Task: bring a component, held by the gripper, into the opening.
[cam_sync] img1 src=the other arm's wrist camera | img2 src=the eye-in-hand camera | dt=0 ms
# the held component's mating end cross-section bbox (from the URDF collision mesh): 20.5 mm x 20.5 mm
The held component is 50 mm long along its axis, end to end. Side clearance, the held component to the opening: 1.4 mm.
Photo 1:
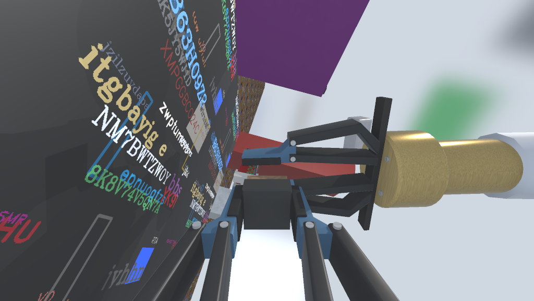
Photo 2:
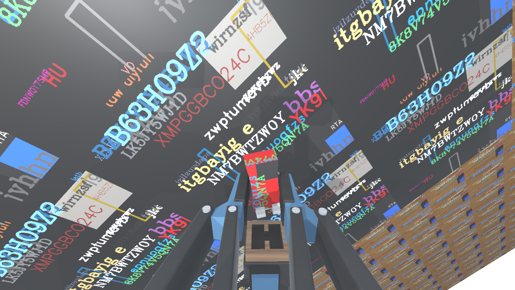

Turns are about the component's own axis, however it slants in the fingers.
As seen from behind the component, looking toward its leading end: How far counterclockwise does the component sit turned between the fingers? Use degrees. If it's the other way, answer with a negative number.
13
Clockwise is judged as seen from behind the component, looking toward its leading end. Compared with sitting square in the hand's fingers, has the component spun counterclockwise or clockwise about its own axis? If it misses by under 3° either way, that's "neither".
counterclockwise
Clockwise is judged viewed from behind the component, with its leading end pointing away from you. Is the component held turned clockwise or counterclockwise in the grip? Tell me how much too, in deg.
counterclockwise, 13°
